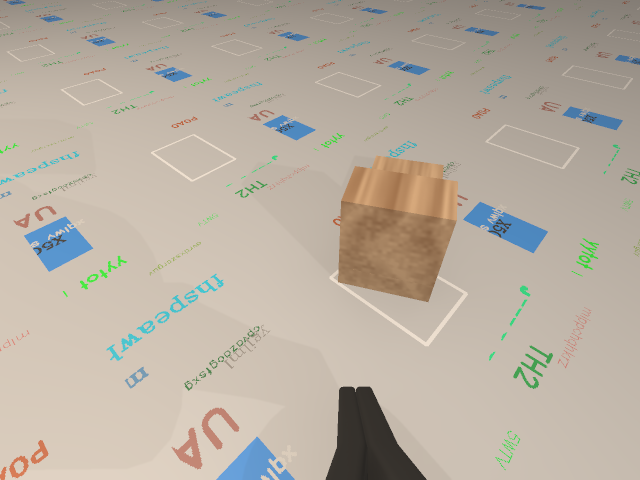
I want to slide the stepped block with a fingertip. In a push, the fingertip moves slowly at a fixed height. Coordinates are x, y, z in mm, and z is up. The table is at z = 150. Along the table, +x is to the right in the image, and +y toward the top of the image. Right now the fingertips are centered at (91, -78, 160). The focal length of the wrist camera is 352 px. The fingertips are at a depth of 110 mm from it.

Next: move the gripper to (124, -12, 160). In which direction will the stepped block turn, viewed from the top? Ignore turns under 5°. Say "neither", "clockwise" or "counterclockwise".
counterclockwise

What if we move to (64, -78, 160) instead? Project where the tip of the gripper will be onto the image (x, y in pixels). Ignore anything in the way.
(269, 410)

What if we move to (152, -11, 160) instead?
(480, 250)

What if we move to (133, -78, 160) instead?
(490, 408)
